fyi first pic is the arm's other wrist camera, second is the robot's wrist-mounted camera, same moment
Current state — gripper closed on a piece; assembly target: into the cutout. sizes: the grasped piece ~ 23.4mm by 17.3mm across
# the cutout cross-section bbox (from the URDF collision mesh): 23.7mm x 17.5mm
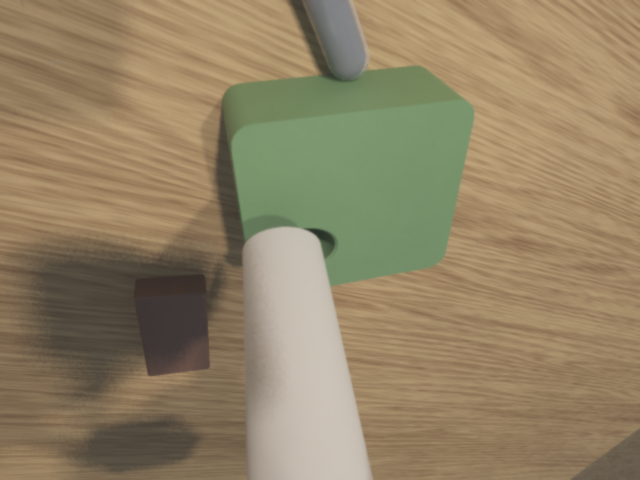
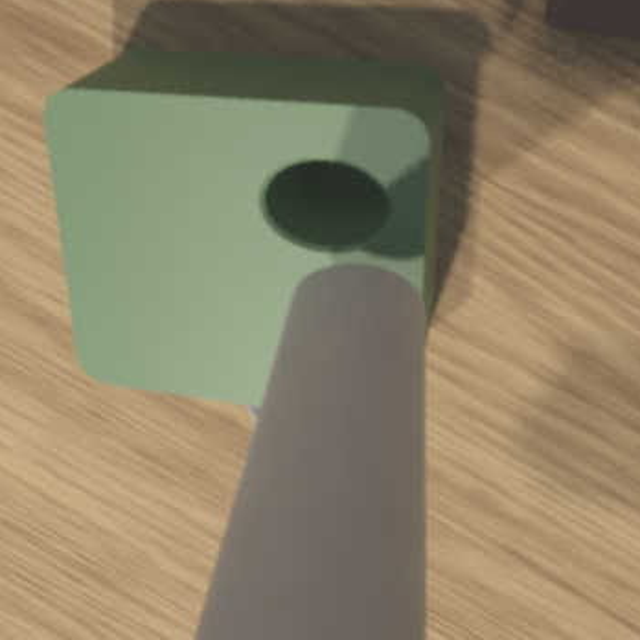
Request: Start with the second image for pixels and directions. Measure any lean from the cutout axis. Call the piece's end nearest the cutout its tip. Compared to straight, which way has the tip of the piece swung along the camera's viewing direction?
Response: Away from the camera
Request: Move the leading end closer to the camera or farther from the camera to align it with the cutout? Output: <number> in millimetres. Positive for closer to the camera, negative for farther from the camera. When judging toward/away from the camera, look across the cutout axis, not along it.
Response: 9.3
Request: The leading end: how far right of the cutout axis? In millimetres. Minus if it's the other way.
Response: 12.3
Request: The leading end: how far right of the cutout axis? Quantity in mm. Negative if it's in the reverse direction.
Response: 12.3
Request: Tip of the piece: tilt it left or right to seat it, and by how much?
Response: Right by 5°
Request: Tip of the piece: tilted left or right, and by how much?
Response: Left by 5°
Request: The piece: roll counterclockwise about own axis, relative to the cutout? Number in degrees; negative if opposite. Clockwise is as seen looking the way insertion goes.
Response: -1
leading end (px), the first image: x=282, y=250
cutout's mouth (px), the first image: x=302, y=251
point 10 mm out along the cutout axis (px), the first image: x=308, y=270
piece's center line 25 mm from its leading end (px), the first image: x=289, y=313
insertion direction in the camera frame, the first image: [-0.24, -0.61, 0.75]
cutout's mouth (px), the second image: x=325, y=206
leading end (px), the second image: x=357, y=307
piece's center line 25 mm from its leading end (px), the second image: x=345, y=393
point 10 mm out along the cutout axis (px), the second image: x=313, y=229
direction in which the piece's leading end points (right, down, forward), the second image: [0.14, -0.39, 0.91]
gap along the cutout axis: 12.8 mm
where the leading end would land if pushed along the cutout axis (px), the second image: x=369, y=272
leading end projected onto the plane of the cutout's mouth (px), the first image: x=274, y=224
